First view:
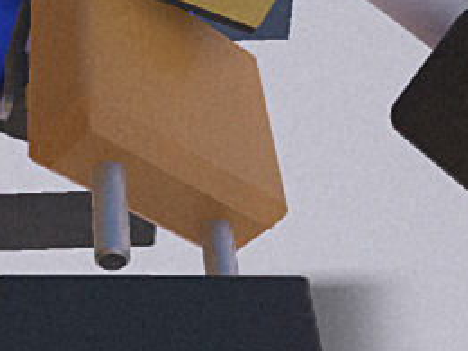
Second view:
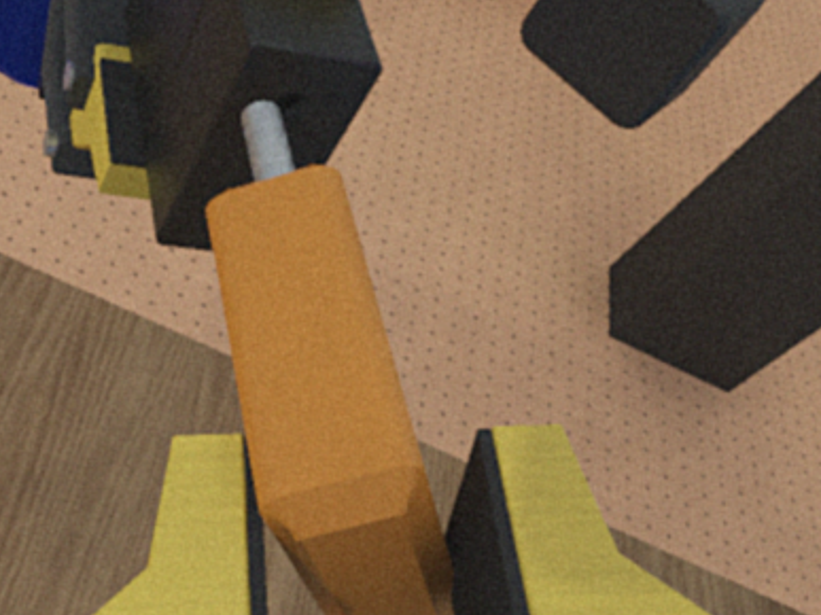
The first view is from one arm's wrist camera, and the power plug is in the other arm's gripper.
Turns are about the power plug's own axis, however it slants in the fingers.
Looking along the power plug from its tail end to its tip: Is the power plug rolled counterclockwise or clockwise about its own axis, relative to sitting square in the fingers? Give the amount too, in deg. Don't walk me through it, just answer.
14 degrees counterclockwise
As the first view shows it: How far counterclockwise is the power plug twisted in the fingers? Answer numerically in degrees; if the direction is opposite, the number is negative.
-14
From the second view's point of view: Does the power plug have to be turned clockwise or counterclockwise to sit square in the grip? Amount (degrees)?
14 degrees clockwise
